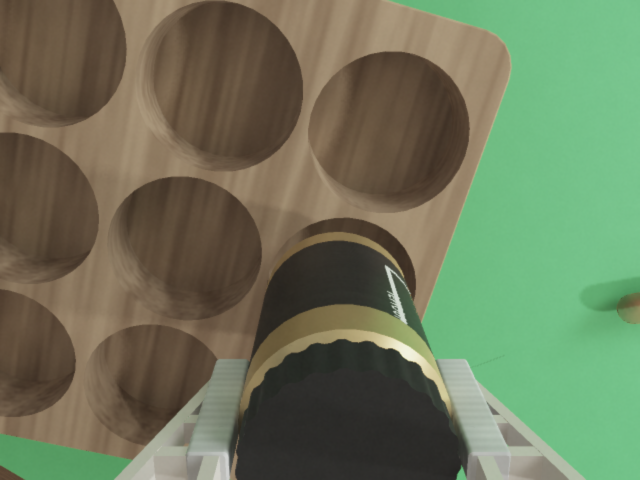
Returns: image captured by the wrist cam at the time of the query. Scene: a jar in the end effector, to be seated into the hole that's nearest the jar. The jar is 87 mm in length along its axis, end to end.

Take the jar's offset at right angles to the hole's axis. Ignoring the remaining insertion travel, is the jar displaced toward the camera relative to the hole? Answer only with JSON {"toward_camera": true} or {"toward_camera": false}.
{"toward_camera": true}
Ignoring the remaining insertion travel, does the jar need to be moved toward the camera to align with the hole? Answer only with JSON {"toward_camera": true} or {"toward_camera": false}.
{"toward_camera": false}
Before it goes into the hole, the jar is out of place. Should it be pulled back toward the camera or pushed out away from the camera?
Pushed out
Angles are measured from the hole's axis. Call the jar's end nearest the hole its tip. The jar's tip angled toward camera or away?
away
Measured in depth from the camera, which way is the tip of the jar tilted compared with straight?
Away from the camera
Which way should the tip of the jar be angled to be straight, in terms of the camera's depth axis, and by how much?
Toward the camera, 2°
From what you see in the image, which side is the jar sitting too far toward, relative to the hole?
The left
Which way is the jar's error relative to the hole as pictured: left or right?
Left
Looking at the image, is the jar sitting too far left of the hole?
Yes
